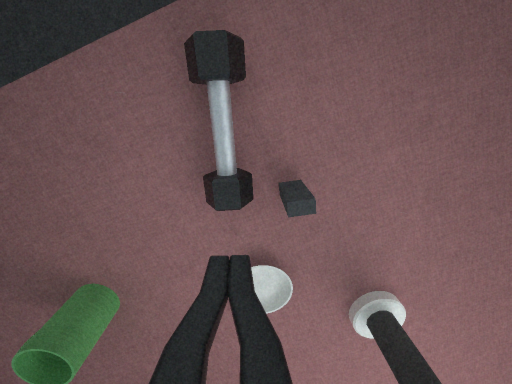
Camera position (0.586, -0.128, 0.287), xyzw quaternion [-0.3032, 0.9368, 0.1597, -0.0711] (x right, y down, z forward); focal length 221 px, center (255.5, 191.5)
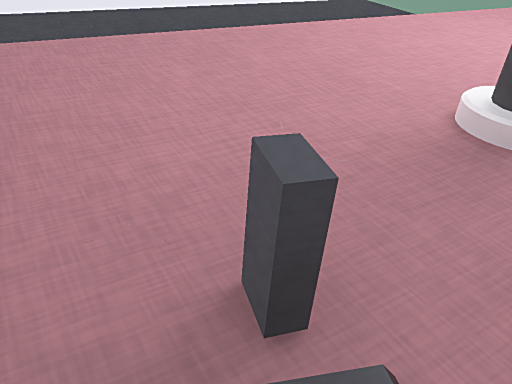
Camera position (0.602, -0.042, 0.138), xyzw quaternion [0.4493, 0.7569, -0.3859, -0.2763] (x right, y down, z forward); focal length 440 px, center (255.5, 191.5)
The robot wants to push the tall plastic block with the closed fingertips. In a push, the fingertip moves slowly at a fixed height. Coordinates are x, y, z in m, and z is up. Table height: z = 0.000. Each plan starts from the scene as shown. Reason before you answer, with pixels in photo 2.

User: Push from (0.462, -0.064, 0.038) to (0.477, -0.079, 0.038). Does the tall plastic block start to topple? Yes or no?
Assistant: Center of mass: (281, 238)
Path: (348, 221) to (295, 228)
The push is 0.038 m up, and the edge of the base is 0.009 m past the center of mass.
Tipping takes table friction over about 0.2, and most tables have more.
Answer: Yes

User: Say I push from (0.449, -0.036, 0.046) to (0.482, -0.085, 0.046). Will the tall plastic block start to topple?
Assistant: Center of mass: (281, 238)
Path: (434, 210) to (279, 213)
The push is 0.046 m up, and the edge of the base is 0.010 m past the center of mass.
Tipping takes table friction over about 0.2, and most tables have more.
Answer: Yes.
